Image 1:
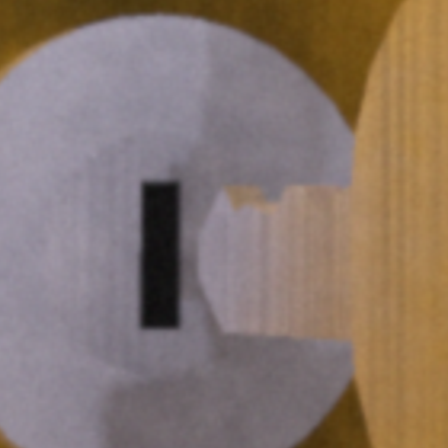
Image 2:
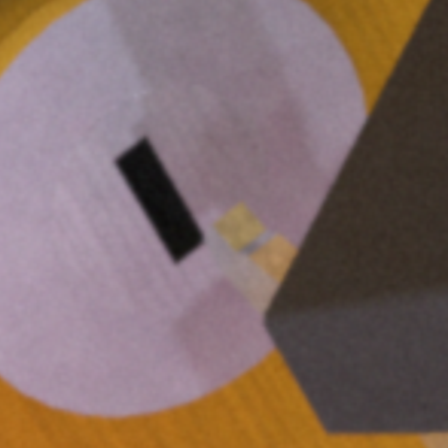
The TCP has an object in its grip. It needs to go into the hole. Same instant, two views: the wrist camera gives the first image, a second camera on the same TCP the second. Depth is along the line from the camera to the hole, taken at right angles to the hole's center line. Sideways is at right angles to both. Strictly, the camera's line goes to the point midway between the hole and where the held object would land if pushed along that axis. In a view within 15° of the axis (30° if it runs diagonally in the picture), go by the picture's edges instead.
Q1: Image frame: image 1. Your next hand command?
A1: It's lined up and straight, so guide it straight in.
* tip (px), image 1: (216, 256)
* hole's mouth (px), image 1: (159, 255)
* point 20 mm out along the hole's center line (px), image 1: (322, 255)
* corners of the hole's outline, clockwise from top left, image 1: (139, 180), (179, 181), (179, 329), (139, 329)
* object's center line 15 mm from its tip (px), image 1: (347, 256)
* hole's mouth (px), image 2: (160, 201)
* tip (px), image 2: (226, 244)
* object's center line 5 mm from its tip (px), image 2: (273, 274)
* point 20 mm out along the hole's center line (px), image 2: (348, 323)
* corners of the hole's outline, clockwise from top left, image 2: (112, 160), (145, 134), (207, 240), (174, 265)
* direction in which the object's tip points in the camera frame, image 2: [-0.29, -0.41, 0.86]
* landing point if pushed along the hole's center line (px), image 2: (161, 201)
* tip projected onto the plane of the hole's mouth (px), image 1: (160, 255)
